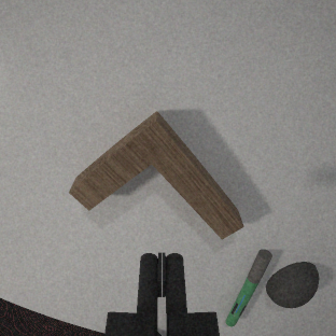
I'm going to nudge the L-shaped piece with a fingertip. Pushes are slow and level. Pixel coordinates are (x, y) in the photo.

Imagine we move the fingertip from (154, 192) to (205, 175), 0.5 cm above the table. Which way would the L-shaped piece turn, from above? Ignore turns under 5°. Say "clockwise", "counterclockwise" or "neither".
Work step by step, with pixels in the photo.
In the photo, it goes mostly right.
The center of mass is at (163, 177). Projected to the push's height, it's at (163, 172).
The push's line passes below the center of mass.
Pushing right, below the center of mass, turns it counterclockwise.
Answer: counterclockwise
